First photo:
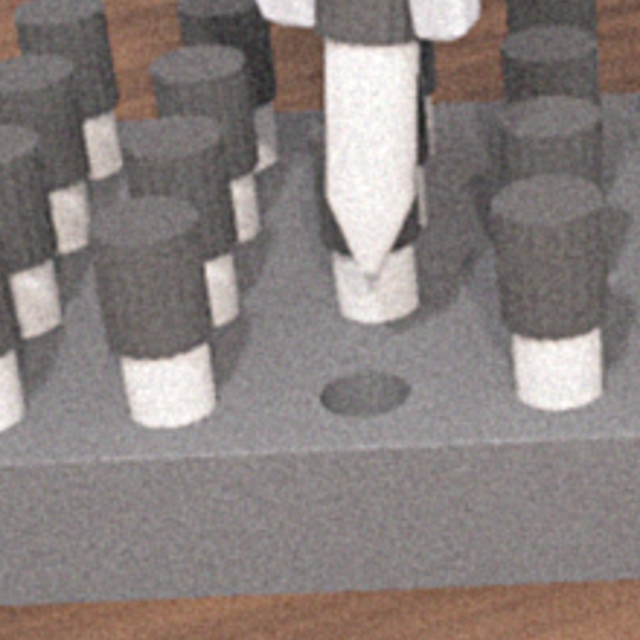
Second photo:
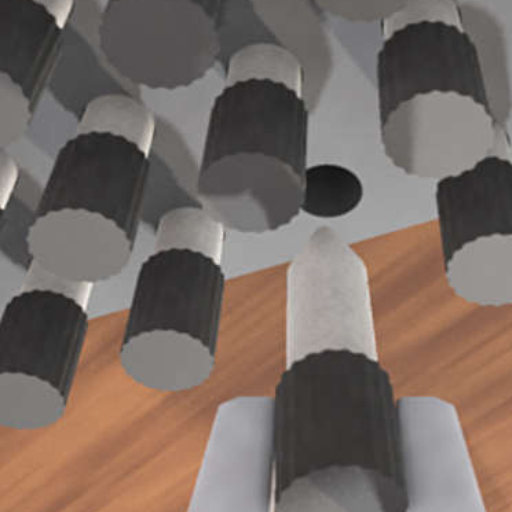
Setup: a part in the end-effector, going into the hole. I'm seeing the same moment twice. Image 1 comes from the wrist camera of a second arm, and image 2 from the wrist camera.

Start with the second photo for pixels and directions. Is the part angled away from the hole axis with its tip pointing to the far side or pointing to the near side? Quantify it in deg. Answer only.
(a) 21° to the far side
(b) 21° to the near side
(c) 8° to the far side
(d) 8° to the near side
c
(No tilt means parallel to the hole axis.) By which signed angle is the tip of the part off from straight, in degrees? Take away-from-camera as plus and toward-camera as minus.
+8°
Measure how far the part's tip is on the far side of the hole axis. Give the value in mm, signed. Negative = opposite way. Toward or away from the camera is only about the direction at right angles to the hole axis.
-5
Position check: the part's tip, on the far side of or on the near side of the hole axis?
near side
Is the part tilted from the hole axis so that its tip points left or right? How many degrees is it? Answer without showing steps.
3° left
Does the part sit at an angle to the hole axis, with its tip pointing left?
yes
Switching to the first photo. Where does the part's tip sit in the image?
[370, 268]
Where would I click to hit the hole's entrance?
[365, 393]
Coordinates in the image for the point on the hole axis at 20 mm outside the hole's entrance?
[347, 244]
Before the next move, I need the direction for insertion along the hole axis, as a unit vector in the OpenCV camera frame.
[0.07, 0.85, 0.53]
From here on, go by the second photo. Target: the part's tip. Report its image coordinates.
[323, 233]
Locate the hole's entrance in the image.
[327, 191]
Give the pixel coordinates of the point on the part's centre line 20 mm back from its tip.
[330, 337]
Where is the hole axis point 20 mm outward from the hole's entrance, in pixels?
[325, 292]
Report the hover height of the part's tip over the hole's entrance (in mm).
14
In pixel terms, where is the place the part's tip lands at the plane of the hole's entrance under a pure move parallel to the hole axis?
[325, 165]
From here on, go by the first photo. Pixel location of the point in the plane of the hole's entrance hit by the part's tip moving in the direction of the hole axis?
[381, 372]
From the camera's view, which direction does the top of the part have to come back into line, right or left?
Left
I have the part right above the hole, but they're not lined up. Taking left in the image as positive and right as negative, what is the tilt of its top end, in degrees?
-6°
